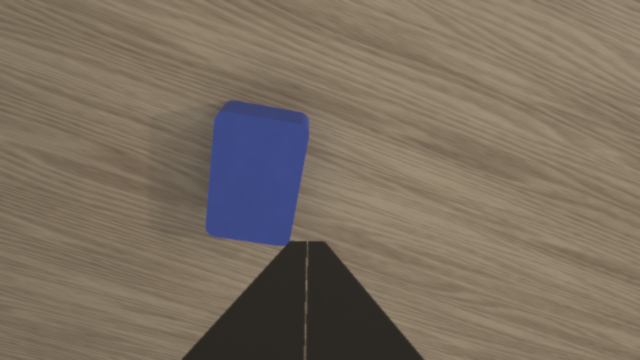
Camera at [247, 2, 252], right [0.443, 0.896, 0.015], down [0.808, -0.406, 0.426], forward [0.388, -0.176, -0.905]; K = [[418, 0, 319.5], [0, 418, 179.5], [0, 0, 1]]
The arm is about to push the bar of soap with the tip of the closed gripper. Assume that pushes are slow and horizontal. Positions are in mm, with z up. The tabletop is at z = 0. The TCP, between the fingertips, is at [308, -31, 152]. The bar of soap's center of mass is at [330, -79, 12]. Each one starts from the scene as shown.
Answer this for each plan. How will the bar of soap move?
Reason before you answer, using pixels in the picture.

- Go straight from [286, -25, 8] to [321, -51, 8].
Center of mass: [257, 175]
Path: [301, 72] to [290, 142]
Looking along the push, its line passes 17 mm left of the center of mass.
Pushing on the left turns it clockwise.
Answer: It slides, and turns clockwise by about 5° (seen from above).

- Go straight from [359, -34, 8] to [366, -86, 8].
Center of mass: [257, 175]
Path: [341, 181] to [276, 220]
Looking along the push, its line passes 35 mm left of the center of mass.
Pushing on the left turns it clockwise.
Answer: It slides, and turns clockwise by about 25° (seen from above).
